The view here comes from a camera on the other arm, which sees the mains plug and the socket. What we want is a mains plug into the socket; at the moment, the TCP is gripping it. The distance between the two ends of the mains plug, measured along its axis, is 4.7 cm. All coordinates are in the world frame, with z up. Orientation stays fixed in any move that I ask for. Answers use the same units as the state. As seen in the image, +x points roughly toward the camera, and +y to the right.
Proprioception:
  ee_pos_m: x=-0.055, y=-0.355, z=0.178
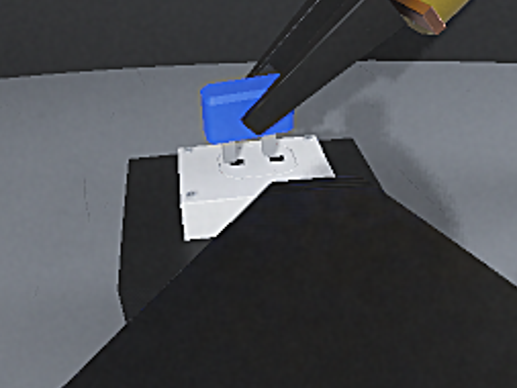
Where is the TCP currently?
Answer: x=-0.055, y=-0.355, z=0.178

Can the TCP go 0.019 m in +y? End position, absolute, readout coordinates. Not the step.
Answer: x=-0.055, y=-0.336, z=0.178
